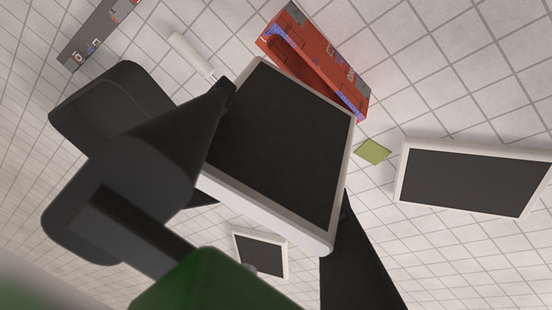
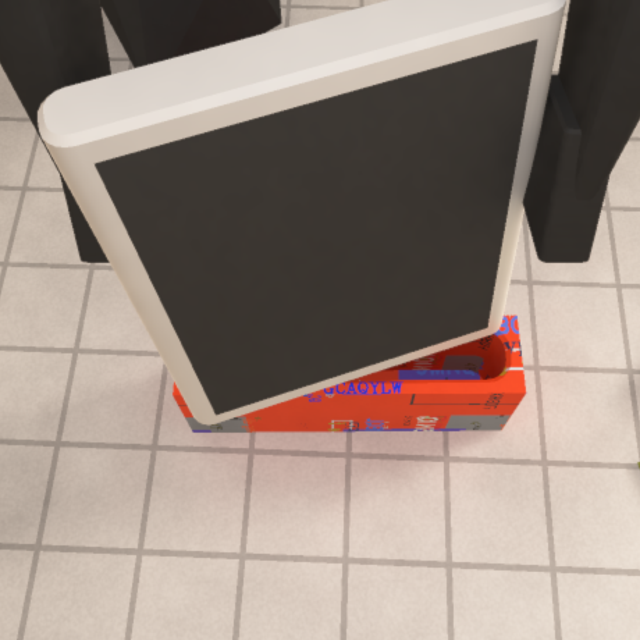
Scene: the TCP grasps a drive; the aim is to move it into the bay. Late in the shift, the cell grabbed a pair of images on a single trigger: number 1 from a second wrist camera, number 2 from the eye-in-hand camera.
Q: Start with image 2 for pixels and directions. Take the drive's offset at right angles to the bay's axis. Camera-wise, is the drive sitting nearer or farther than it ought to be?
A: nearer
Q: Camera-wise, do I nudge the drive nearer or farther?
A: farther
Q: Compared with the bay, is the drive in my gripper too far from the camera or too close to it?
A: It's too close to the camera.
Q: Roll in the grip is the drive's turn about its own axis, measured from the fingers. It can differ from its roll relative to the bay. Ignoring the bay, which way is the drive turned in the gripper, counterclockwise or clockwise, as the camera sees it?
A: It's turned counterclockwise in the gripper.
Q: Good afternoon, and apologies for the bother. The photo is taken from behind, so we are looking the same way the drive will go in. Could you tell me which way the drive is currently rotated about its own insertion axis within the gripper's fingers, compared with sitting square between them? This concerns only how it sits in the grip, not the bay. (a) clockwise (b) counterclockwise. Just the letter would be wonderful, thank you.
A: b
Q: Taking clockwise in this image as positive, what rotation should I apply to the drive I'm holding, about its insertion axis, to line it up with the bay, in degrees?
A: +17.2°
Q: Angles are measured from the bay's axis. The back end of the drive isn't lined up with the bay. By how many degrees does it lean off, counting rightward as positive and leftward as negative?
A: -4.2°
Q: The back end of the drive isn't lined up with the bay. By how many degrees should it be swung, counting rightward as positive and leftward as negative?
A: +4.2°
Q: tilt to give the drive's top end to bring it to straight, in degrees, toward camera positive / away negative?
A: +5.4°
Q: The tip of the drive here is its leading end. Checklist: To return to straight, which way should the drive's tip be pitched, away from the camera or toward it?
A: The tip should be pitched 5.4° away from the camera.
